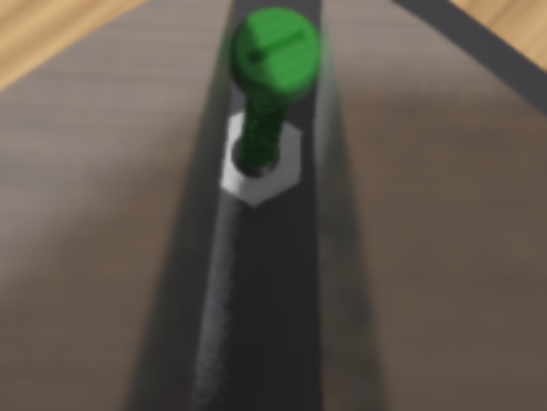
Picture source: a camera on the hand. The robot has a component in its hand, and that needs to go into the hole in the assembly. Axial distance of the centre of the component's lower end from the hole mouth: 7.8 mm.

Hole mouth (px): (255, 153)
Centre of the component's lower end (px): (257, 149)
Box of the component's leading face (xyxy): [238, 131, 276, 168]
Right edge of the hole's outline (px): (279, 158)
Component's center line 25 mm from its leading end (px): (274, 64)
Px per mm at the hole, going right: 7.5
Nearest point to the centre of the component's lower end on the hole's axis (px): (259, 132)
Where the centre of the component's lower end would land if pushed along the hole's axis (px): (253, 170)
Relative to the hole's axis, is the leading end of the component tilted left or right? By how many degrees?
0.0°
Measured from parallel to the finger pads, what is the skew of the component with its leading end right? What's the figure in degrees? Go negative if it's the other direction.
-3.5
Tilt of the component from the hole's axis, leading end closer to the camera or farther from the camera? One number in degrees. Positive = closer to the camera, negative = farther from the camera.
0.0
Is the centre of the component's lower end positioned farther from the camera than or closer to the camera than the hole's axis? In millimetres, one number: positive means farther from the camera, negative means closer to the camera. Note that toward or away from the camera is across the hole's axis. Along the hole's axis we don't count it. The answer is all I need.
-2.3
